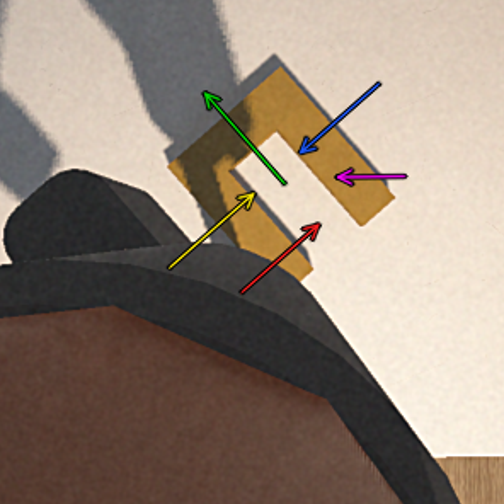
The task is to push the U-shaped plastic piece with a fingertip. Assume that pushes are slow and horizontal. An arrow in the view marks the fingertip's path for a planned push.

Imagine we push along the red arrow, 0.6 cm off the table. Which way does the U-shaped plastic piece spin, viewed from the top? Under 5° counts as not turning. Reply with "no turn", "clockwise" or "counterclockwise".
counterclockwise
